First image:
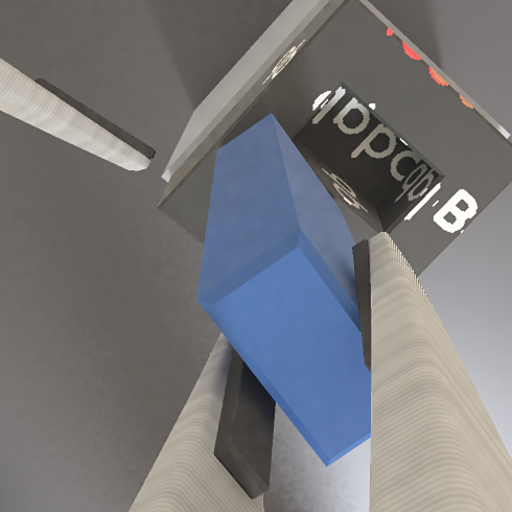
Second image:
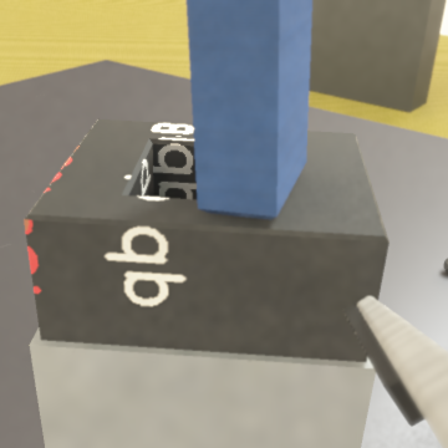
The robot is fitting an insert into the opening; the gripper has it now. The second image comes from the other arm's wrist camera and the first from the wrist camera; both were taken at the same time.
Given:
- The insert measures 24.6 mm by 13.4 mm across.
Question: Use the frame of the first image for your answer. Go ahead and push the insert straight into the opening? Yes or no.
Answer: No. Tilt the insert's back end 3° to the left and 2° further from the camera, pivoting on its tip. Twist it 13° anticlockwise, as seen from its back end. Move the insert 17.7 mm to the right. Then push it straight in.
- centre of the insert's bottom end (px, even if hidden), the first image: (279, 179)
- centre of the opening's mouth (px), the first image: (363, 161)
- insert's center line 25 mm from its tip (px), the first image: (285, 211)
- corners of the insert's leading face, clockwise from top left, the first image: (225, 151), (269, 120), (331, 206), (287, 236)
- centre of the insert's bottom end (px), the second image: (255, 189)
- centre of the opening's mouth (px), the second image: (184, 166)
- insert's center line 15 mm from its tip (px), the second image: (255, 106)
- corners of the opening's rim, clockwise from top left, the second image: (152, 139), (231, 144), (222, 199), (127, 193)
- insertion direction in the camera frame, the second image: [-0.04, 0.85, 0.53]
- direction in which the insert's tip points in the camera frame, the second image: [0.03, 0.85, 0.53]
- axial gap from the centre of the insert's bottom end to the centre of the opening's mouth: 0.7 mm
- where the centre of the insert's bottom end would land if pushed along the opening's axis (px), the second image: (255, 193)
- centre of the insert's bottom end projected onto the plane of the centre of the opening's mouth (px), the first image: (279, 178)
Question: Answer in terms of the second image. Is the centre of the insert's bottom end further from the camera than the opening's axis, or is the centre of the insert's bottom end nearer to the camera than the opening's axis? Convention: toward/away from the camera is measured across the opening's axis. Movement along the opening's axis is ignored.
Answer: nearer
